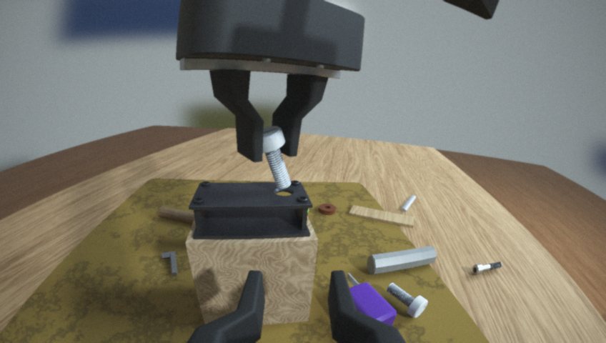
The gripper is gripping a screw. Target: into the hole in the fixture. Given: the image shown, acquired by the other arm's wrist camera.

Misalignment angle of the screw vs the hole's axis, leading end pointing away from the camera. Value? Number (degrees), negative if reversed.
12
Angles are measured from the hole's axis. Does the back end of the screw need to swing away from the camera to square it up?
Yes
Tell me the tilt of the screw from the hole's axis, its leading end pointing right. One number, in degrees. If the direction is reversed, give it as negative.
18
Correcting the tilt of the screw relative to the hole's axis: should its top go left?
No
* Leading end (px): [283, 184]
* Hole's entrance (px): [283, 191]
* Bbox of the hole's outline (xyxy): [275, 188, 291, 194]
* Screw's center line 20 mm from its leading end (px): [275, 159]
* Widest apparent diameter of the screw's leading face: 14 px
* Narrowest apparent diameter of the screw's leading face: 8 px
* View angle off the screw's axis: 58°
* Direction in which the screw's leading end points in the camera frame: [0.26, 0.84, 0.48]
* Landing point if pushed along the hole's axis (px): [283, 191]
